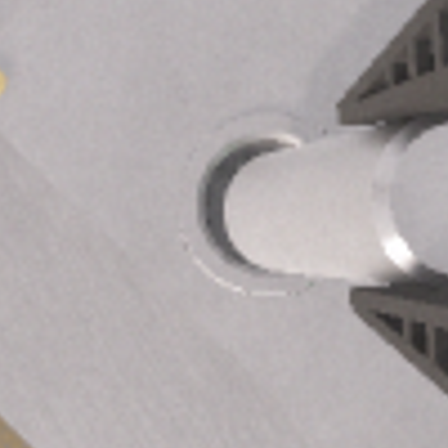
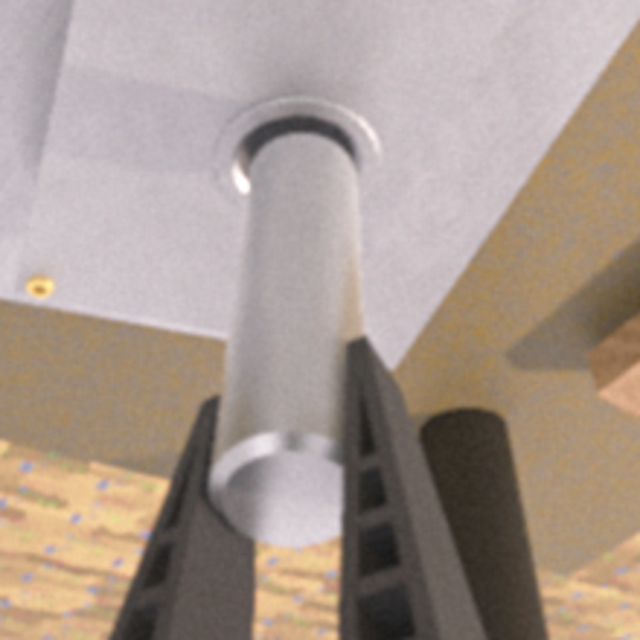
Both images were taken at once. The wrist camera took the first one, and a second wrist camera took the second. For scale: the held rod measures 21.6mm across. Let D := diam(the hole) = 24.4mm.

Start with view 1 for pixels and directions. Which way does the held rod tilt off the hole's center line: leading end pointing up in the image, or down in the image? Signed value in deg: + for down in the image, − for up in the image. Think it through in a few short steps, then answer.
Leading end at (280, 211)
50 mm back along its center line: (368, 205)
If it were straight, that would be at (285, 187)
The difference has a component of 17.1 px down in the image
At about 6.99 px/mm, that's 17.1 / 6.99 = 2.4 mm
Its tail end leans asin(2.4 / 50) = 3° that way, so its leading end points up in the image
Final answer: -3
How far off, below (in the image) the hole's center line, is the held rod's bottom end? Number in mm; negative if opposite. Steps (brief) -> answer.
Leading end at (280, 211), hole at (268, 203)
Gap along the axis ≈ 6.8 mm
Pushed straight in, it lands at (279, 214)
Its miss has a component of 10.4 px down in the image
Scale that way ≈ 5.39 px/mm
Offset = 10.4 / 5.39 = 1.9 mm
Final answer: 1.9
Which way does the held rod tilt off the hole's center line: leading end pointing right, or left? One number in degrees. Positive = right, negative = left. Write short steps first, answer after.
Leading end at (280, 211)
50 mm back along its center line: (368, 205)
If it were straight, that would be at (285, 187)
The difference has a component of 82.9 px right
At about 7.0 px/mm, that's 82.9 / 7.0 = 11.8 mm
Its tail end leans asin(11.8 / 50) = 14° that way, so its leading end points left
Final answer: -14
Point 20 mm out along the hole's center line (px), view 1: (269, 194)
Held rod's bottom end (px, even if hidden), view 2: (302, 177)
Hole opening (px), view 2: (297, 164)
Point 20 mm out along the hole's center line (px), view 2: (300, 235)
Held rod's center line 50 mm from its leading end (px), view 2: (296, 332)
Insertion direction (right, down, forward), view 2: [-0.04, -0.75, 0.66]
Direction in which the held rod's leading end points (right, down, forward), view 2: [0.01, -0.58, 0.82]
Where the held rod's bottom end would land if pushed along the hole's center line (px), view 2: (301, 155)
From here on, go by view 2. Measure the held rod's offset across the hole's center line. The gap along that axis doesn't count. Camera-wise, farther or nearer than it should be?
Nearer
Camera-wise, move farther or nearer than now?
Farther
